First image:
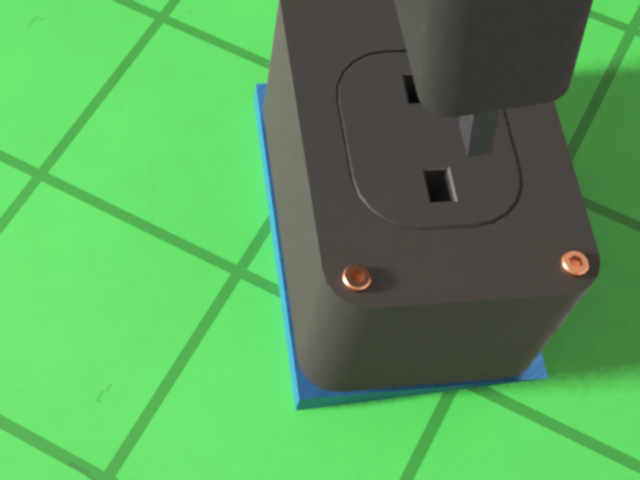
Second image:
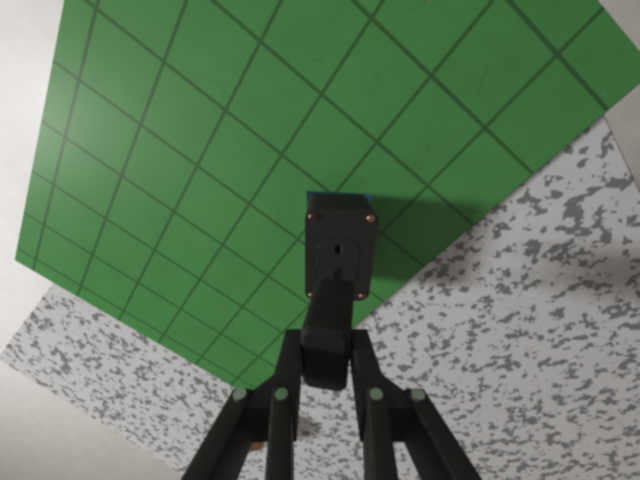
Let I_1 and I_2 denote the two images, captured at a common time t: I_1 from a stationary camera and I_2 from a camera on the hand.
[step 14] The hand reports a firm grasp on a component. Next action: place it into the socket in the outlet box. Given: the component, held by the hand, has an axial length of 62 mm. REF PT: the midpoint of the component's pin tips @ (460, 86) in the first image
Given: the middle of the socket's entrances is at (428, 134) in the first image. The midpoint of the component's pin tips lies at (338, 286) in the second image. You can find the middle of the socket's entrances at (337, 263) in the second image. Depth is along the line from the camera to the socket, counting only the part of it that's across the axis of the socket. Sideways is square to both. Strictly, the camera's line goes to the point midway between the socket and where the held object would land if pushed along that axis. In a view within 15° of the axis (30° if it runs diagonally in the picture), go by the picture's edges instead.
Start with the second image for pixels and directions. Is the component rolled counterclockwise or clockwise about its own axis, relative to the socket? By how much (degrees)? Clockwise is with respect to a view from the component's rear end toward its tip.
1° counterclockwise
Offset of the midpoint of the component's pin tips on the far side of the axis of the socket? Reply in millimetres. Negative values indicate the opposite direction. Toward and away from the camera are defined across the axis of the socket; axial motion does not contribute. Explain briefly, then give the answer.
The second image: tip at (338, 286), socket at (337, 263)
The first image: tip at (460, 86), socket at (428, 134)
Let g be the gap along the axis, d the offset away from the second image's camera, and s the offset to the right in the second image
s ≈ -1.1 mm
In the second image it looks 15.4 mm out along the axis: 0.51 g + 0.86 d = 15.4
In the first image it looks 9.3 mm out along the axis: 0.61 g - 0.64 d + 0.47 s = 9.3
Solving: g = 21.5 mm, d = 5.2 mm
Answer: 5.2
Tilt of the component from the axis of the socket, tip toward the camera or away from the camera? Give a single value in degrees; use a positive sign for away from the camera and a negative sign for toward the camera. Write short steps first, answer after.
Tip at (338, 286)
50 mm back along its center line: (327, 343)
If it were straight, that would be at (344, 344)
The difference has a component of 1.5 px toward the camera
At about 1.46 px/mm, that's 1.5 / 1.46 = 1.0 mm
Its rear end leans asin(1.0 / 50) = 1° that way, so its tip points away from the camera
Answer: 1
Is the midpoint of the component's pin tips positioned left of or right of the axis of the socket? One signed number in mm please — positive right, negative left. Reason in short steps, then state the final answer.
Tip at (338, 286), socket at (337, 263)
Gap along the axis ≈ 21.7 mm
Pushed straight in, it lands at (336, 269)
Its miss has a component of 1.5 px left
Scale that way ≈ 1.34 px/mm
Offset = 1.5 / 1.34 = 1.1 mm
Answer: -1.1
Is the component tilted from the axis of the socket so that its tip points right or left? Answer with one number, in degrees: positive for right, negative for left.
10
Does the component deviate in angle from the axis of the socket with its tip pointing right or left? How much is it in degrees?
10° right
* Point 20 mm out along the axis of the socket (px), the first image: (453, 68)
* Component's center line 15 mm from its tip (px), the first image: (467, 29)
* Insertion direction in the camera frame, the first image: [-0.13, 0.49, 0.86]
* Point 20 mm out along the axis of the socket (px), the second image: (339, 278)
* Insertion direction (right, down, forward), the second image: [0.00, -0.43, 0.90]
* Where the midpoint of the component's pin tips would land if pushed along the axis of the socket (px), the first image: (431, 158)
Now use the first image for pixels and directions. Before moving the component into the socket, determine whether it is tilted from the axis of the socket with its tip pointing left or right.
Right
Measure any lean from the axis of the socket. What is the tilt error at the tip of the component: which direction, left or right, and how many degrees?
Right, 8°
